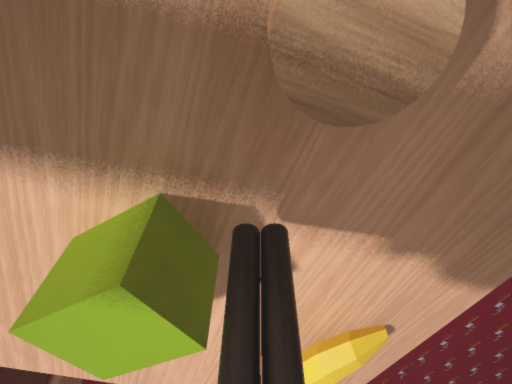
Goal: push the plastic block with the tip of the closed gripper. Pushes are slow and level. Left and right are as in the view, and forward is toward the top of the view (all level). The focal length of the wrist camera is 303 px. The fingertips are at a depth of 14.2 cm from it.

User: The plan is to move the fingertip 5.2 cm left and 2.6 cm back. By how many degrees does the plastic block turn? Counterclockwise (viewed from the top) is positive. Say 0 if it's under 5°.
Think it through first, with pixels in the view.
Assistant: The push goes from [260, 236] to [160, 272].
In the view, it goes mostly left.
The center of mass is at [131, 287]. Projected to the push's height, it's at [134, 281].
The push's line passes through the center of mass.
Pushing left, through the center of mass, slides it with almost no turn.
Answer: 0
